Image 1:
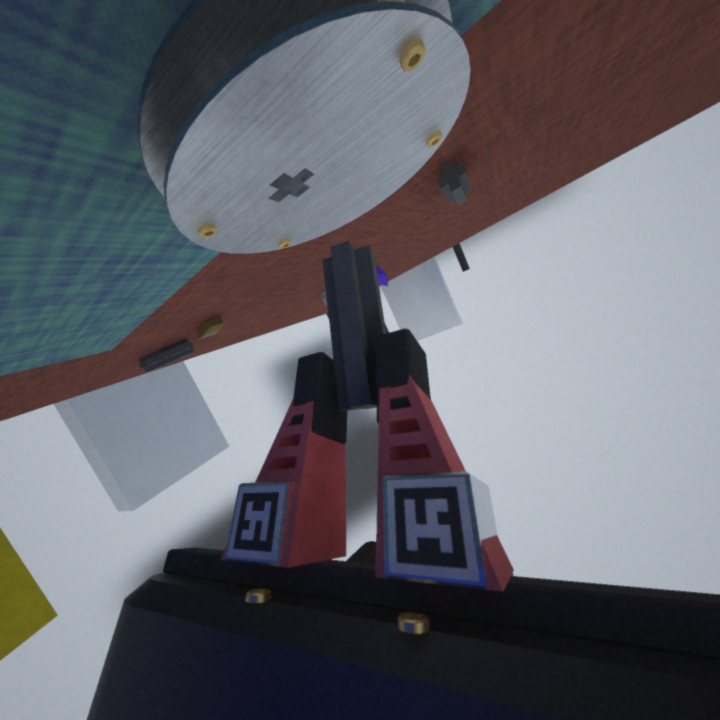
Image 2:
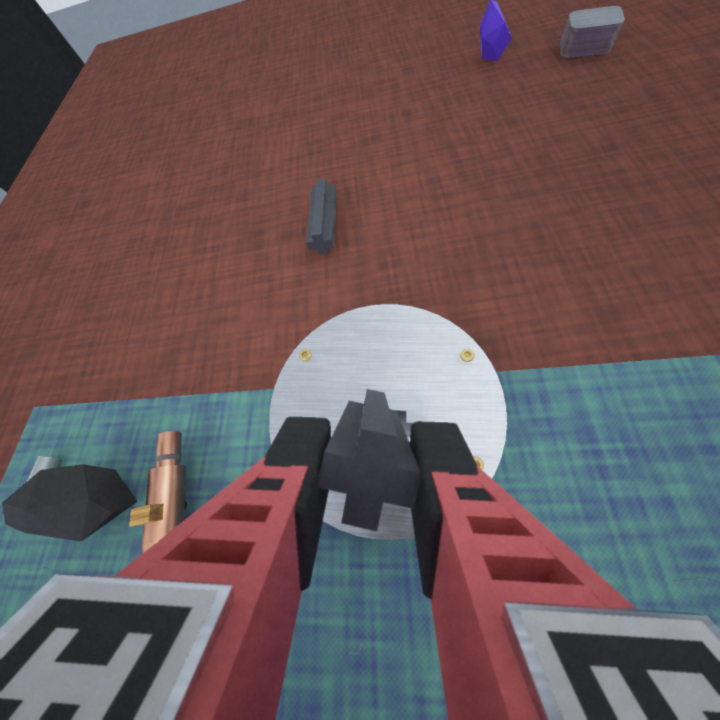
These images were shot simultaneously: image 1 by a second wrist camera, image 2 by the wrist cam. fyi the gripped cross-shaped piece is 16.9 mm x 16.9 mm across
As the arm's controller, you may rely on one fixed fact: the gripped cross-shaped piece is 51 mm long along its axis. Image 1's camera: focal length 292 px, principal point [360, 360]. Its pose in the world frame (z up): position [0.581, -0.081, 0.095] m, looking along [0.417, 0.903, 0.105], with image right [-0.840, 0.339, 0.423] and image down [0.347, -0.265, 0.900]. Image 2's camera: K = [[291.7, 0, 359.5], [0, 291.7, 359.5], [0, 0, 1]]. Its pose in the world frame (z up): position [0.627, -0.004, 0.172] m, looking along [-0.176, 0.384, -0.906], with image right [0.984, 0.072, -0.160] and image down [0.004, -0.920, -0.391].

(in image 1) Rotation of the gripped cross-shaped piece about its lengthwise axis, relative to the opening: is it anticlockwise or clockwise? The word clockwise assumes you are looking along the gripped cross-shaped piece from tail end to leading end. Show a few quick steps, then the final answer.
Across its leading end, its midline runs from [326, 263] to [371, 250]
Matched to the opening, that would run from [328, 265] to [370, 247]
So it's rolled about 10° clockwise
Answer: Clockwise

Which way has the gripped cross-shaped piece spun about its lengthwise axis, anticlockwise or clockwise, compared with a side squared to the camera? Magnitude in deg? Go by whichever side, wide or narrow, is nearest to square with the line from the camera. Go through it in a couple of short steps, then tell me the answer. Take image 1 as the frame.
Across its leading end, its midline runs from [326, 263] to [371, 250]
Square to the camera, that would run from [324, 260] to [372, 253]
So it's rolled about 15° anticlockwise
Answer: 15° anticlockwise

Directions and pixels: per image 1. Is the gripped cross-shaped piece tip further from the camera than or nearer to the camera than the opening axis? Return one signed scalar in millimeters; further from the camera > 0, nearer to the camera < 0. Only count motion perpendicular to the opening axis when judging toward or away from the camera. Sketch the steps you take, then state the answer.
Leading end at [348, 257], opening at [291, 186]
Gap along the axis ≈ 30.7 mm
Pushed straight in, it lands at [309, 170]
Its miss has a component of 5.4 px nearer to the camera
Scale that way ≈ 1.59 px/mm
Offset = 5.4 / 1.59 = 3.4 mm
Answer: -3.4

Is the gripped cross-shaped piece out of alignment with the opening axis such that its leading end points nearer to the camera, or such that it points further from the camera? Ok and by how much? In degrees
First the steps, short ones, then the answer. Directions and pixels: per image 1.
If it were straight, the gripped cross-shaped piece would be seen about 78° from end-on
It's seen about 57° from end-on
Its tail end leans 78 - 57 = 21° nearer to the camera, so its leading end points further from the camera
Answer: 21° further

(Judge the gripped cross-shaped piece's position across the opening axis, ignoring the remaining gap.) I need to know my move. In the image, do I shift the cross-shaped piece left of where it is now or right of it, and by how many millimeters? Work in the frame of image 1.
Left of it, 7.7 mm

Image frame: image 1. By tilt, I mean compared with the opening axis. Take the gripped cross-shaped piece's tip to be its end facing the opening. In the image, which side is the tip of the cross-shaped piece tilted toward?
Right

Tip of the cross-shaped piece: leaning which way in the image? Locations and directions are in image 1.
Right

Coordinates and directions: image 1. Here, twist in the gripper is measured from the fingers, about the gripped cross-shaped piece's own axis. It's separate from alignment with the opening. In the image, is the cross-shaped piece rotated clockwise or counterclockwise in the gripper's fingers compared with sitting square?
clockwise

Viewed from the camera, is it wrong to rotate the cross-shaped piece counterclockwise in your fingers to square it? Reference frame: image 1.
No
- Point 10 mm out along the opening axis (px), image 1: [303, 213]
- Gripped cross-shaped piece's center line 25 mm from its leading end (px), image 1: [357, 325]
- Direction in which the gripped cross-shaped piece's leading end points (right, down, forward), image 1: [-0.13, -0.97, 0.23]
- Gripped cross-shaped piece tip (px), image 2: [370, 414]
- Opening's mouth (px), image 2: [398, 429]
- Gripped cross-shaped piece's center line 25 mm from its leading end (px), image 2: [370, 435]
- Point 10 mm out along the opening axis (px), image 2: [397, 425]
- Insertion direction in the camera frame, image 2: [0.16, 0.39, 0.91]
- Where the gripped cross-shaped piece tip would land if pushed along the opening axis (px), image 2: [379, 429]
